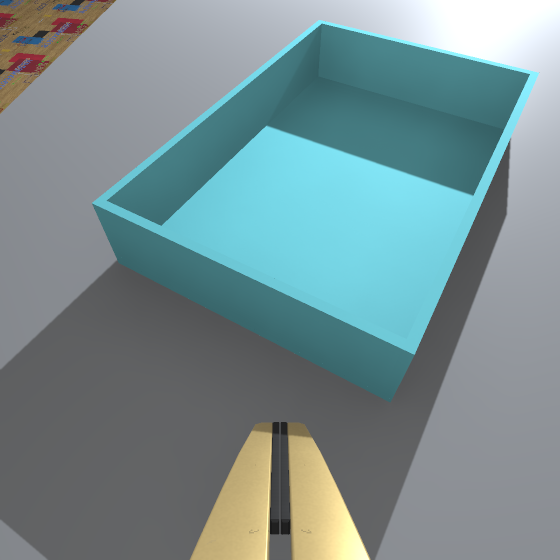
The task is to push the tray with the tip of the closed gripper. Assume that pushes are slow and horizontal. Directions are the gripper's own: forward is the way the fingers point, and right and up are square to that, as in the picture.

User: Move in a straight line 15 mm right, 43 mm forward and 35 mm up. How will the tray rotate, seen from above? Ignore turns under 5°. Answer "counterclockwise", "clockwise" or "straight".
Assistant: straight

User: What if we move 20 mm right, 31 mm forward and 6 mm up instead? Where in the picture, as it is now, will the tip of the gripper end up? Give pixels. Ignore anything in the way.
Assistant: [331, 367]

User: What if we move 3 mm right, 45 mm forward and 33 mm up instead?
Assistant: [287, 289]
